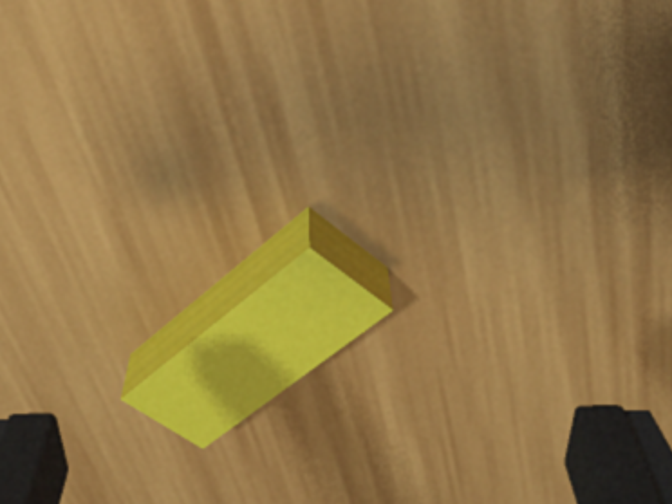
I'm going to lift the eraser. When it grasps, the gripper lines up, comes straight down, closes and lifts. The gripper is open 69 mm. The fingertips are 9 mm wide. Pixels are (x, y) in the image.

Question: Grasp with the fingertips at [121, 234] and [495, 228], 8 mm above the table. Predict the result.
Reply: It slips out as the fingers close.
